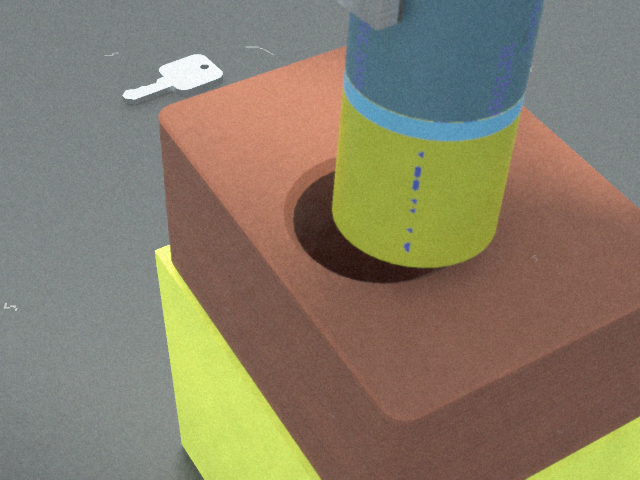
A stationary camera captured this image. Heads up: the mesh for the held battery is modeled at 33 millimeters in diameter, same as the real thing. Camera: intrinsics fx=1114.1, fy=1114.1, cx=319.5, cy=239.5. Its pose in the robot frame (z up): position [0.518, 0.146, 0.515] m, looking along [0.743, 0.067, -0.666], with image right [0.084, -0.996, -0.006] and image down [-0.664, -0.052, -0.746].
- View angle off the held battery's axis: 52°
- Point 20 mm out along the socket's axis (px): (385, 139)

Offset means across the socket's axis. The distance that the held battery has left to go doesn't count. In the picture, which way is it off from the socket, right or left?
right

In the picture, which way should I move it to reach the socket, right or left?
left

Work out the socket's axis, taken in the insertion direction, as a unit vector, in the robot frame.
[0.06, 0.05, -1.00]
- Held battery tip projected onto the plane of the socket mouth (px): (411, 230)
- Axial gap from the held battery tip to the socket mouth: 4.7 mm
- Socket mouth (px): (377, 214)

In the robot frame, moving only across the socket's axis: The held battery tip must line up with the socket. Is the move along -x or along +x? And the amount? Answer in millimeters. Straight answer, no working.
+x, 4.1 mm
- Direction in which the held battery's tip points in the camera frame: [-0.06, 0.76, 0.64]

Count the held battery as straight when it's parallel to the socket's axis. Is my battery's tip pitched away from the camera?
No.
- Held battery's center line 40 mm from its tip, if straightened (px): (435, 50)

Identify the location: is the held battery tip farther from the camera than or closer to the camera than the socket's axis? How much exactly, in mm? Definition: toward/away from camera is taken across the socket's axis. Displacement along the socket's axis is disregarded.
Closer, 3.8 mm
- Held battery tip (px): (414, 214)

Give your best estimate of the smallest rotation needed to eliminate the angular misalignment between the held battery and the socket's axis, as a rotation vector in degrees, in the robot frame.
[-1, -5, 0]

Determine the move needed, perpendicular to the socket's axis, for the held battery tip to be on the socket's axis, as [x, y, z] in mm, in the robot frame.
[4.1, 7.1, 0.6]
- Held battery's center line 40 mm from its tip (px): (440, 38)
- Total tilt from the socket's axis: 6°
